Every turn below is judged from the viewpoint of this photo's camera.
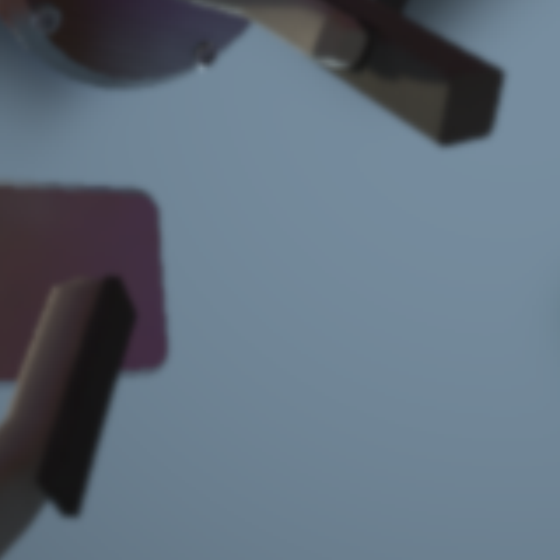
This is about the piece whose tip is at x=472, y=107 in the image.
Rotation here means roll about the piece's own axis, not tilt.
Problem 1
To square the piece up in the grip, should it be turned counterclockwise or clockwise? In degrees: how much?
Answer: 19 degrees clockwise
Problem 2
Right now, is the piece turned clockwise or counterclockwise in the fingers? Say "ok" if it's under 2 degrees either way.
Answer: Counterclockwise
